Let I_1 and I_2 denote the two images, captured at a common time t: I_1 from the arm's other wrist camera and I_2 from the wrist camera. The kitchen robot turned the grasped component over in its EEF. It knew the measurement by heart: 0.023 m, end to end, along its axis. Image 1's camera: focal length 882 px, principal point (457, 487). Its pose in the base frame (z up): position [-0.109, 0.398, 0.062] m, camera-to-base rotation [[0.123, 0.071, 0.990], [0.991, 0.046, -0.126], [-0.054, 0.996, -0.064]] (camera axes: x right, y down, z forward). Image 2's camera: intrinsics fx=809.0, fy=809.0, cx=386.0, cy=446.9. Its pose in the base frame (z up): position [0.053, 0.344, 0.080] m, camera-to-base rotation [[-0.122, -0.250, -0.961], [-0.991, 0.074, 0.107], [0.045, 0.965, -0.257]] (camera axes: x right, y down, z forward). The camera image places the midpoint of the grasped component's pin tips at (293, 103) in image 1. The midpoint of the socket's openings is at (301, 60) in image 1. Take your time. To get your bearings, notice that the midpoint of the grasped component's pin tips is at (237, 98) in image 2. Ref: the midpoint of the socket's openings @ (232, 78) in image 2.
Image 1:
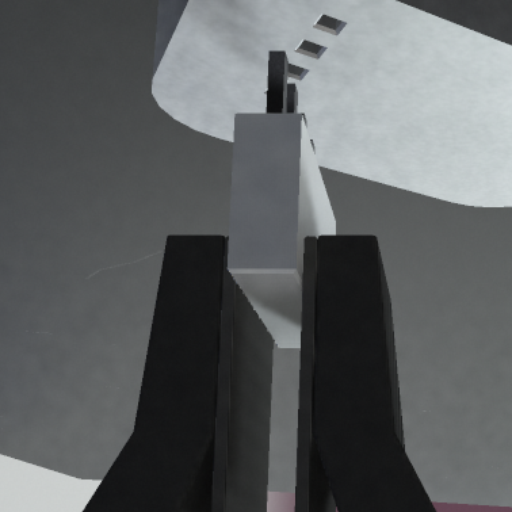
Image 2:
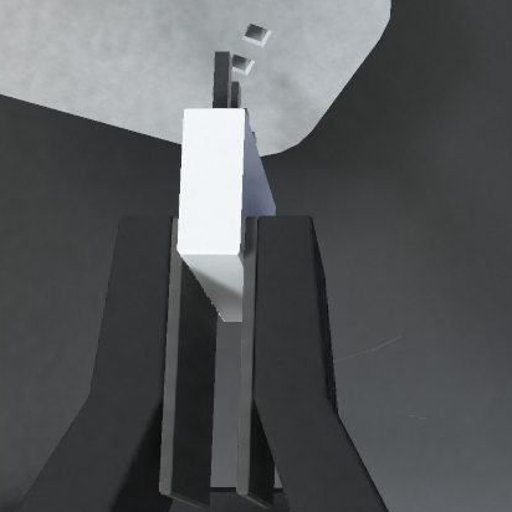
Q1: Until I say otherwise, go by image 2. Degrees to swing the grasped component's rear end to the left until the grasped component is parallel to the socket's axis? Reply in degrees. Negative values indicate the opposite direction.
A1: -2

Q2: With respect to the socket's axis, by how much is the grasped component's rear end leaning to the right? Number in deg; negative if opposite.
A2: -2

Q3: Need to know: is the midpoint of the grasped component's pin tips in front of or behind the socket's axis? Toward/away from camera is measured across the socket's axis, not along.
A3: In front

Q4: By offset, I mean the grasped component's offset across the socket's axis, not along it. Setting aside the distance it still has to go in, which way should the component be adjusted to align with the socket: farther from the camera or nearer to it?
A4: Farther

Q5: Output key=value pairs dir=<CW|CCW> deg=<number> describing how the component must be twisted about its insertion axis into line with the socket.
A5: dir=CW deg=31

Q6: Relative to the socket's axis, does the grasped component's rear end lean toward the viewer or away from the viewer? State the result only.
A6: Away

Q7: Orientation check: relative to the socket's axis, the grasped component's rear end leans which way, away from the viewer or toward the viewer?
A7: Away
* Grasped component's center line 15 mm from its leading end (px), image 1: (288, 239)
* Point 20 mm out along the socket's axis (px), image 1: (289, 251)
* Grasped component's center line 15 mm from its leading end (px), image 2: (232, 222)
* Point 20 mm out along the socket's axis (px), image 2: (231, 232)
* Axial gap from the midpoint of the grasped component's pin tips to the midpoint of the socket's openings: 3.8 mm
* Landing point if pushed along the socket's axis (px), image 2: (237, 70)
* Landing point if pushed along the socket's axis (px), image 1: (296, 67)
